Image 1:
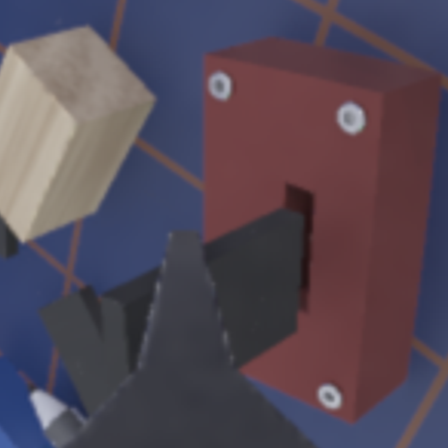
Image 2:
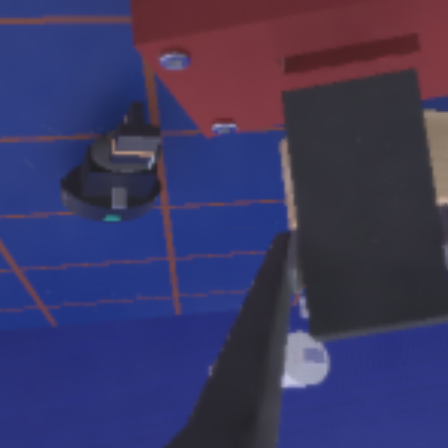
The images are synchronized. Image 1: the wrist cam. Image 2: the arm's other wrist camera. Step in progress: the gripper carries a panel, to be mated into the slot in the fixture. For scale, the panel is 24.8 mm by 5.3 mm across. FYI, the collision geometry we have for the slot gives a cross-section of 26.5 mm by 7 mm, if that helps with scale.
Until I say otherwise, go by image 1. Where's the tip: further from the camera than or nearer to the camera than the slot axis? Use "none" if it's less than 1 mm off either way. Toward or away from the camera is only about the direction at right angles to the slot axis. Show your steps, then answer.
Image 1: tip at (289, 270), slot at (296, 249)
Image 2: tip at (350, 85), slot at (349, 55)
Let g be the gap along the axis, d the offset away from image 1's camera, and s the offset downward in image 1
s ≈ 3.0 mm
In image 1 it looks 3.0 mm out along the axis: 0.67 g + 0.74 d - 0.01 s = 3.0
In image 2 it looks -0.7 mm across the axis (right is positive): 0.71 d + 0.7 s = -0.7
Solving: g = 8.9 mm, d = -3.9 mm
So: Nearer
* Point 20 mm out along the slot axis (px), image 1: (232, 284)
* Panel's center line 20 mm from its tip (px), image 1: (221, 308)
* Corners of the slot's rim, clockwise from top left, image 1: (284, 183), (313, 192), (306, 313), (279, 302)
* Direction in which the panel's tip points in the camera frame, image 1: [0.66, -0.42, 0.63]
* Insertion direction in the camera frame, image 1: [0.65, -0.42, 0.63]
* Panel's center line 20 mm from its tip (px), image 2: (364, 188)
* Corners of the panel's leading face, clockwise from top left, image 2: (280, 91), (416, 67), (418, 80), (287, 103)
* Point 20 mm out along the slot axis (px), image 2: (363, 152)
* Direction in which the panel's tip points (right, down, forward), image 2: [-0.14, -0.96, 0.24]
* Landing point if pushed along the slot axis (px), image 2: (344, 42)
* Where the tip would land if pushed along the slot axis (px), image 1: (316, 255)
